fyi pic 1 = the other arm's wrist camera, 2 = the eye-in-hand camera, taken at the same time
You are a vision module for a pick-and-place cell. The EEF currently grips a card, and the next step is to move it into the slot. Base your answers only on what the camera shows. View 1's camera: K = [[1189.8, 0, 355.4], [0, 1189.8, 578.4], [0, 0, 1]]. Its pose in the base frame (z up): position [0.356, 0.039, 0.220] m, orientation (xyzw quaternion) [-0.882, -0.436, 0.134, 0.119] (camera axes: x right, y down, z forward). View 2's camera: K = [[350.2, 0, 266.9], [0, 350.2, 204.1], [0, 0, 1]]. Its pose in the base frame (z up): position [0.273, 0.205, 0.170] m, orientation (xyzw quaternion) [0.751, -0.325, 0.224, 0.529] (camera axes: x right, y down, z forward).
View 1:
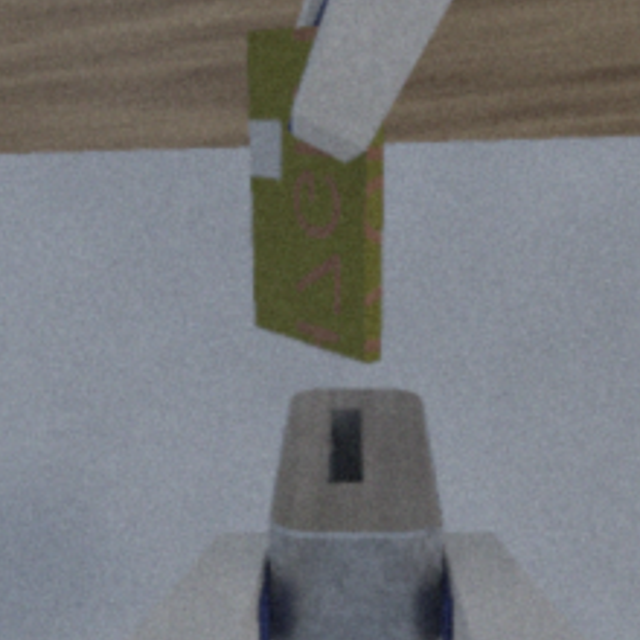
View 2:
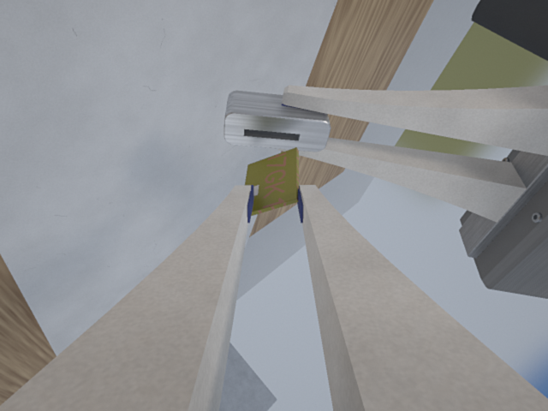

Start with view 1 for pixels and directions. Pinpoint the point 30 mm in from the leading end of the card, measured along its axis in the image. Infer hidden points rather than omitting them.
(311, 48)
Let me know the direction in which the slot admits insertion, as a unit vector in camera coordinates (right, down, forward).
[0.00, 0.90, 0.44]
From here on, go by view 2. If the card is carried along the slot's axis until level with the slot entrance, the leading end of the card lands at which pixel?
(272, 141)
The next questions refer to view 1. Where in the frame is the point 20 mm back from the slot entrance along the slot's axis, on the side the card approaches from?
(345, 268)
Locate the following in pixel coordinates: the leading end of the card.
(313, 343)
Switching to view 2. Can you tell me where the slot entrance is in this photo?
(271, 135)
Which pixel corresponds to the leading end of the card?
(272, 157)
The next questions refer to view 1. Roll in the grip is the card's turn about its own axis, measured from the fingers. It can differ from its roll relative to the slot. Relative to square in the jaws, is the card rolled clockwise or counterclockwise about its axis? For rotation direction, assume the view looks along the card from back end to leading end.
Counterclockwise
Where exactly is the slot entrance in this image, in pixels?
(346, 442)
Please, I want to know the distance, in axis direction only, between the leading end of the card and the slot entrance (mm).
12 mm
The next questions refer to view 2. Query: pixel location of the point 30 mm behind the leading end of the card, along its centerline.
(268, 205)
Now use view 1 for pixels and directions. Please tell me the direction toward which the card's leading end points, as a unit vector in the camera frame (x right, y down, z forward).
[-0.01, 0.92, 0.38]
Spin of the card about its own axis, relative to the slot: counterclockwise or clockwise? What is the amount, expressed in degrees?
Counterclockwise, 33°
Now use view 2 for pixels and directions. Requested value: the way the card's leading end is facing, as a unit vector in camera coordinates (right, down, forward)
[0.06, -0.71, 0.70]
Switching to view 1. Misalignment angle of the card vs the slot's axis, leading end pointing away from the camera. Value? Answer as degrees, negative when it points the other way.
-4
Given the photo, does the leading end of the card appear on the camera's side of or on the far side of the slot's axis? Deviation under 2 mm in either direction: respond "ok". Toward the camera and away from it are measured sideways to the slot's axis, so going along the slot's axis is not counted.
ok
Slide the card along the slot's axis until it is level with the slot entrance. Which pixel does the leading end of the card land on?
(315, 444)
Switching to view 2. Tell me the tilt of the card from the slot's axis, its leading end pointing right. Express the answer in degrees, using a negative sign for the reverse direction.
4
